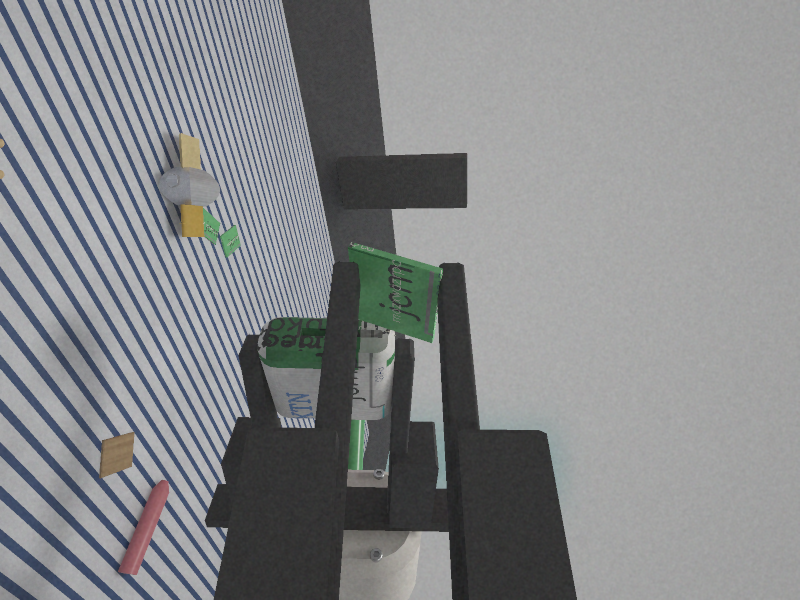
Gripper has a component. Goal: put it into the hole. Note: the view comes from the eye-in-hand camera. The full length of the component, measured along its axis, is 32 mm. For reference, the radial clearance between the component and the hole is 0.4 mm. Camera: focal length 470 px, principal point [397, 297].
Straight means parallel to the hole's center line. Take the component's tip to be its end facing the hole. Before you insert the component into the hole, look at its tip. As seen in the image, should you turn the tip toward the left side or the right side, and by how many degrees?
The left side, 2 degrees

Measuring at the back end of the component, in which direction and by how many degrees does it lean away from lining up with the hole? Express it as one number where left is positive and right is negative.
+2°

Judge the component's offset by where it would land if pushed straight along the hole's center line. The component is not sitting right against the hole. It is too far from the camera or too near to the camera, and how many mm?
Too near to the camera, by 2 mm.

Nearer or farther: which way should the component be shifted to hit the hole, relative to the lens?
Farther

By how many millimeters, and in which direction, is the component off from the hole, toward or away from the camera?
2 mm toward the camera

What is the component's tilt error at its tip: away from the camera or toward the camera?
The tip is off by 6° away from the camera.

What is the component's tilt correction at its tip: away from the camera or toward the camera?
The tip needs 6° toward the camera.

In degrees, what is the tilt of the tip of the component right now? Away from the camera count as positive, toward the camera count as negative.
+6°

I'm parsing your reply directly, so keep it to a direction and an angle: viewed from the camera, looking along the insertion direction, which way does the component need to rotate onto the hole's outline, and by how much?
counterclockwise 20°

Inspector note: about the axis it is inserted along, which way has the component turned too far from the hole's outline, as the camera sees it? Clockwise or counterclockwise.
clockwise

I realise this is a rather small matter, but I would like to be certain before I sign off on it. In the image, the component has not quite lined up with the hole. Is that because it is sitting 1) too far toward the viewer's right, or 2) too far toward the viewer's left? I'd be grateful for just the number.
1

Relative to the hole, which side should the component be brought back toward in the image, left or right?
Left

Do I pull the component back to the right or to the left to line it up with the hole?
left

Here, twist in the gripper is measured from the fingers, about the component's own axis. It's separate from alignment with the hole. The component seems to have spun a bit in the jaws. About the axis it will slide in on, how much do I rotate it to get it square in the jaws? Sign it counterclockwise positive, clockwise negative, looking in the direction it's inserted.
20°
